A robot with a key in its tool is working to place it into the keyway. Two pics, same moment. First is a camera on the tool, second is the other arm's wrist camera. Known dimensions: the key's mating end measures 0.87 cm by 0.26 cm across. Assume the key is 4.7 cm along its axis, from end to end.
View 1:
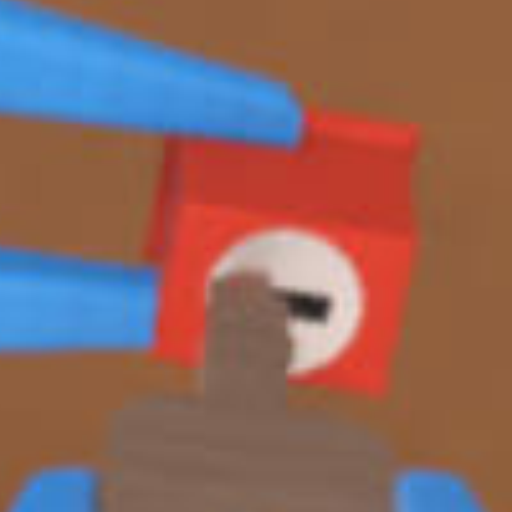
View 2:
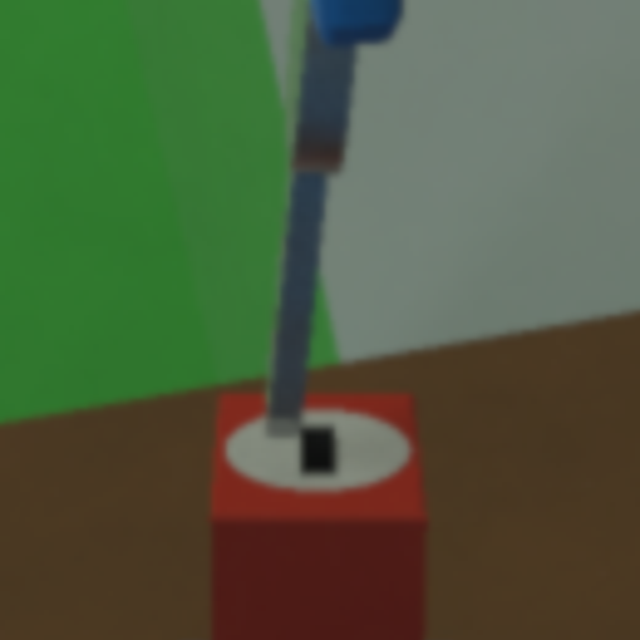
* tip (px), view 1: (255, 282)
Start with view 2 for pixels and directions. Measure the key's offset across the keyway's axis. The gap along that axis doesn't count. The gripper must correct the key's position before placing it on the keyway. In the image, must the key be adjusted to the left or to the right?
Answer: To the right
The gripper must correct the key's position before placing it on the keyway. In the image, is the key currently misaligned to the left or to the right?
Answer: To the left
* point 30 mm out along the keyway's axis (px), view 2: (319, 85)
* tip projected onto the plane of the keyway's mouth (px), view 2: (280, 466)
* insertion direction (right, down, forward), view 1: [0.02, -0.39, 0.92]
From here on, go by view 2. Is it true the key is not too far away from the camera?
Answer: Yes
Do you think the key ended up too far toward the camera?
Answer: Yes
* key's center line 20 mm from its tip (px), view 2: (305, 188)
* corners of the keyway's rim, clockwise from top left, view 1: (238, 280), (333, 296), (327, 324), (232, 308)
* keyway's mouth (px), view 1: (283, 302)
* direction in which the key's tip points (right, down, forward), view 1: [0.03, -0.47, 0.88]
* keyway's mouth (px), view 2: (317, 449)
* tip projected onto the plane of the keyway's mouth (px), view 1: (255, 268)
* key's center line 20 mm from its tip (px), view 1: (251, 399)
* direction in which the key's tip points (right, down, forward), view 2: [-0.10, 0.91, 0.39]
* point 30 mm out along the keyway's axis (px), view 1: (286, 453)
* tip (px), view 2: (280, 430)
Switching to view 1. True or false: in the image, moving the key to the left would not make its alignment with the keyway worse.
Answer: False
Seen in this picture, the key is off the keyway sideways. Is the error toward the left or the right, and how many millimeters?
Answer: Toward the left, 2.5 mm
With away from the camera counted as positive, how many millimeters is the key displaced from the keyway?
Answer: -3.5 mm
